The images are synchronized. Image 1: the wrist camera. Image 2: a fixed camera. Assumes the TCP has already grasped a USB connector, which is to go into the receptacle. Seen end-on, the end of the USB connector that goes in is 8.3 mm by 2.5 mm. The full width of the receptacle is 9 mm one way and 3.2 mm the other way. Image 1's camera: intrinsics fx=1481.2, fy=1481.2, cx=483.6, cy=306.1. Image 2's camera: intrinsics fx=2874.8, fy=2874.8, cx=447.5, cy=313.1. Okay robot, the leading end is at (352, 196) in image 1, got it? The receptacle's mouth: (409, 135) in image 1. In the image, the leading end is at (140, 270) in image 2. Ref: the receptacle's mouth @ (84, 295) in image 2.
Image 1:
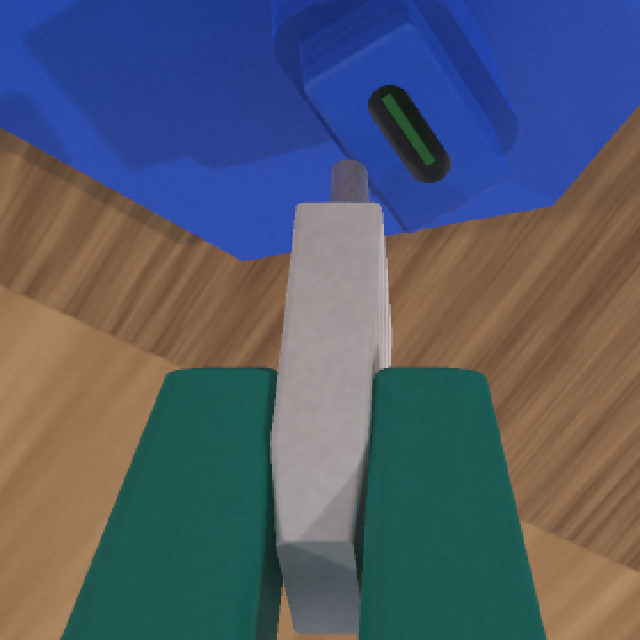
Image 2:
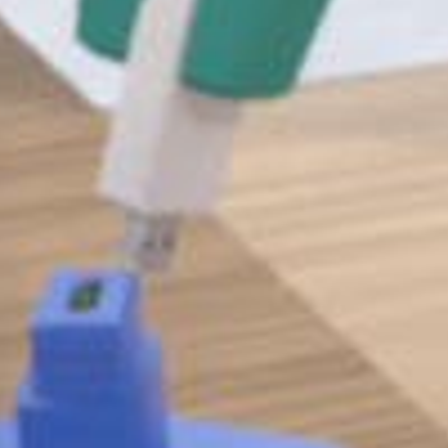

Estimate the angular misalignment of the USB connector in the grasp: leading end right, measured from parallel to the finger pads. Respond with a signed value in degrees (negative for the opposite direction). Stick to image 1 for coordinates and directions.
0
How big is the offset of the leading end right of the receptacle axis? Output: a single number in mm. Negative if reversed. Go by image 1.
-5.0
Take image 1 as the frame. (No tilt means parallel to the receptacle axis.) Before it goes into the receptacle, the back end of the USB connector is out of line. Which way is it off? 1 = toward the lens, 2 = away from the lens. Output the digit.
2
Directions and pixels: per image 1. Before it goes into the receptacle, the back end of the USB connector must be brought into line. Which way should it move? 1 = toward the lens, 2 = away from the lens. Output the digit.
1
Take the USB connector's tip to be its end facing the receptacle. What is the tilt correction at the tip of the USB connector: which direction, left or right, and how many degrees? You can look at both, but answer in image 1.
Left, 10°
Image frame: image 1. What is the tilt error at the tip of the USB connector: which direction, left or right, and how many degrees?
Right, 10°
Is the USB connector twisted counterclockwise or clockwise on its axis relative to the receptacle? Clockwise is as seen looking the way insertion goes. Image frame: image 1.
Clockwise
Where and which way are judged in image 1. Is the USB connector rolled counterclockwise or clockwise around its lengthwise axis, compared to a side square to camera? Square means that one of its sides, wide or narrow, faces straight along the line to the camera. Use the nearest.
Counterclockwise
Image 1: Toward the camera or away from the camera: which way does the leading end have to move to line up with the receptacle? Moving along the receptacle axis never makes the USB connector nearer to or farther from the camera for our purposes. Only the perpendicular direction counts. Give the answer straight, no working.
Toward
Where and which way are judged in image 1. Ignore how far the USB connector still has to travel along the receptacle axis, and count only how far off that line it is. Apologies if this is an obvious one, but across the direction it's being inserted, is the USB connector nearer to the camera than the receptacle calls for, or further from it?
further
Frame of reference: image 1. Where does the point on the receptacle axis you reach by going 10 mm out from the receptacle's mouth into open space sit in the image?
(424, 200)
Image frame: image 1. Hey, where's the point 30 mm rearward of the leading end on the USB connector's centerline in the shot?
(324, 555)
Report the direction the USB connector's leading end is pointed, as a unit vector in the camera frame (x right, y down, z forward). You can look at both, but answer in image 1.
[0.00, -0.77, 0.63]
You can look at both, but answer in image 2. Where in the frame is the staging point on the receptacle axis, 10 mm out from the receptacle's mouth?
(77, 203)
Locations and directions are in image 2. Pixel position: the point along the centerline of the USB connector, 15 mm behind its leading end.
(175, 128)
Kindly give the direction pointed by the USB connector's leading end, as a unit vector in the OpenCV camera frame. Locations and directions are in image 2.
[-0.25, 0.95, 0.19]
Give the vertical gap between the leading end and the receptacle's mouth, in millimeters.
2.3 mm
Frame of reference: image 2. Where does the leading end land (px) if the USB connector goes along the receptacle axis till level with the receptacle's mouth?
(142, 291)
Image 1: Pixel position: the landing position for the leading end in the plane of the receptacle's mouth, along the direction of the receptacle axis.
(350, 182)
